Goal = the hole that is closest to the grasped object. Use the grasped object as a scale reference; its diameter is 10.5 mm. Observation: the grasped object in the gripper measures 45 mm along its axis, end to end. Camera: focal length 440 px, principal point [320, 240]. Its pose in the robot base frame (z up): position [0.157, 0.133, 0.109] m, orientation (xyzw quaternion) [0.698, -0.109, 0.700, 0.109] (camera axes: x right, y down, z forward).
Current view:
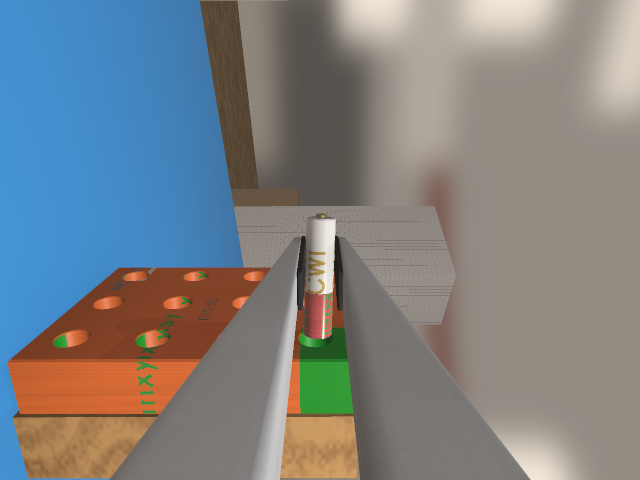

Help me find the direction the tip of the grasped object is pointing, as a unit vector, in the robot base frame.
[-0.15, -0.99, -0.03]

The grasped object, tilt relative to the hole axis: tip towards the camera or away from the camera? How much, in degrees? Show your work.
If it were straight, the grasped object would be seen about 60° from end-on
It's seen about 69° from end-on
Its tail end leans 69 - 60 = 9° away from the camera, so its tip points towards the camera
=> Towards, 9°

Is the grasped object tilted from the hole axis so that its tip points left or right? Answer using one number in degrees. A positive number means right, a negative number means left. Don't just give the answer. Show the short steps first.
Tip at [317, 334]
30 mm back along its center line: [320, 255]
If it were straight, that would be at [317, 259]
The difference has a component of 2.7 px right
At about 2.78 px/mm, that's 2.7 / 2.78 = 1.0 mm
Its tail end leans asin(1.0 / 30) = 2° that way, so its tip points left
=> -2

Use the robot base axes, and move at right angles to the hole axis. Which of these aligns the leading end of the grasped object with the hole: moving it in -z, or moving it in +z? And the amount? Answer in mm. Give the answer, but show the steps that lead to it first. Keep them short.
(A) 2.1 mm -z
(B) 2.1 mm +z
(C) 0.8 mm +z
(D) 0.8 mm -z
Move right ≈ -0.8 mm, along [0.01, 0.00, 1.00]
Move away from the camera ≈ 0.6 mm, along [1.00, 0.00, -0.01]
z: -0.8 × 1.0 + 0.6 × -0.01 = -0.8 mm
=> D

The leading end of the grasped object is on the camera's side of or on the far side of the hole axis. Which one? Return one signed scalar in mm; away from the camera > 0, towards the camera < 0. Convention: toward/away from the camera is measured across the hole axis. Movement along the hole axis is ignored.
-0.6

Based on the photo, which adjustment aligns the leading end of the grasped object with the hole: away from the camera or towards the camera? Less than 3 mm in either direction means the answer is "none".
none

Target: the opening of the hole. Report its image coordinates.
[315, 337]

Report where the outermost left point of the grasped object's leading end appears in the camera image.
[304, 333]

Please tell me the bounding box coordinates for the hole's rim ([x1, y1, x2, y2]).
[298, 329, 331, 346]

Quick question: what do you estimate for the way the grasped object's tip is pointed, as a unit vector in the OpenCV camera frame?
[-0.03, 0.99, 0.16]

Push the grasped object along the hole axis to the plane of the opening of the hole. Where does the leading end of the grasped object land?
[317, 338]
